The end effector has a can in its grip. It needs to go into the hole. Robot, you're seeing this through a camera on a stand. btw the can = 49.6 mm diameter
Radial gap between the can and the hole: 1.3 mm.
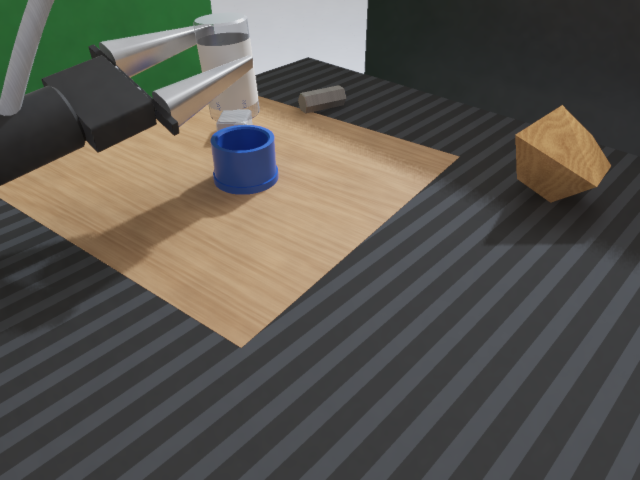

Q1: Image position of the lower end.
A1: (235,114)
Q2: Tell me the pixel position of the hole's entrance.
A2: (242,138)
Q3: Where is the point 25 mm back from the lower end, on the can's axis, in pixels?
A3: (231,90)
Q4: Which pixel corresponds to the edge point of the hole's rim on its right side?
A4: (267,136)
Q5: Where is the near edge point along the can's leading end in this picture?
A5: (236,123)
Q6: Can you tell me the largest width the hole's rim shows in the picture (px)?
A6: 51 px
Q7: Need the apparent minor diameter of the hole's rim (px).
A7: 22 px
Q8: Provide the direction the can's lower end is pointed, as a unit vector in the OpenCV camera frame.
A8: [0.07, 0.82, 0.56]
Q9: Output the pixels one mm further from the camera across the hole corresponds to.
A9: 0.4
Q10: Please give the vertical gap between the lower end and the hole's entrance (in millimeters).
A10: 23.4 mm
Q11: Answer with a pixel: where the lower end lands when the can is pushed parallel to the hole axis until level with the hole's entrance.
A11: (237,136)
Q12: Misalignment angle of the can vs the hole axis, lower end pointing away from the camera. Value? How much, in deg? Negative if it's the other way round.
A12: -3
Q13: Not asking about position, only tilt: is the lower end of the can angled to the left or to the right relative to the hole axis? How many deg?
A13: right, 3°
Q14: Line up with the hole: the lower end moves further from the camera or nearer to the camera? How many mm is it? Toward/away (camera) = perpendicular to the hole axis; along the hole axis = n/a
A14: Unclear from this view: probably between 8.0 mm nearer and 2.0 mm further. I'd look again from closer, or from another side.
